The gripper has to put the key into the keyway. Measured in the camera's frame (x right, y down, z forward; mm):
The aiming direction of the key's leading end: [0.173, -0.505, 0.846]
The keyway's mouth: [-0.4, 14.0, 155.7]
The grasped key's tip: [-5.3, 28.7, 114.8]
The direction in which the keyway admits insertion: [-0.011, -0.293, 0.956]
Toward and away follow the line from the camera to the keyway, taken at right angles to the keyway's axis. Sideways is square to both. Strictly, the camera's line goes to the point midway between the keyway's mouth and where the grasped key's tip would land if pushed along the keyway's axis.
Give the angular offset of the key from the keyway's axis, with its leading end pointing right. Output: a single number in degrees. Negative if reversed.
10
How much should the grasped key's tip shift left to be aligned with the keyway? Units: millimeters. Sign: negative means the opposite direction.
-5.3
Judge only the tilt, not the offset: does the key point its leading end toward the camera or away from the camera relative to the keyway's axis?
toward
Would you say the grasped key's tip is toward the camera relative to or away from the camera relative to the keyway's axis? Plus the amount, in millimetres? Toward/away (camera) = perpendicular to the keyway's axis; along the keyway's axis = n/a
away, 2.2 mm
